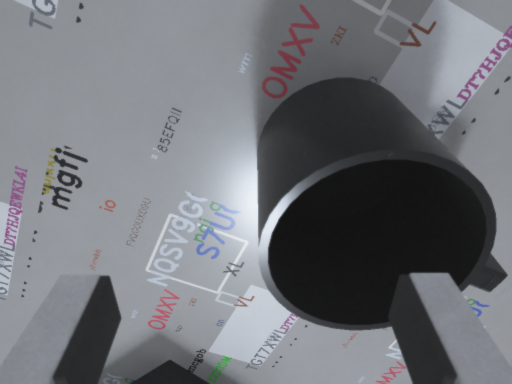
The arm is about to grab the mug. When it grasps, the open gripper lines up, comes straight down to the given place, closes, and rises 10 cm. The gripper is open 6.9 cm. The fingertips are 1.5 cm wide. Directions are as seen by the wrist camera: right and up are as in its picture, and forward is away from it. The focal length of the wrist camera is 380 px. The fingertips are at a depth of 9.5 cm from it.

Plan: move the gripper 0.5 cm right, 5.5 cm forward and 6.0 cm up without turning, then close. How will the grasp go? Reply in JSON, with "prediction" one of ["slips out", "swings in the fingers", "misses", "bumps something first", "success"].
{"prediction": "bumps something first"}

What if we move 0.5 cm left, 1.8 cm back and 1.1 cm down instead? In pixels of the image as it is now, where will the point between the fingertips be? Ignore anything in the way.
(229, 376)
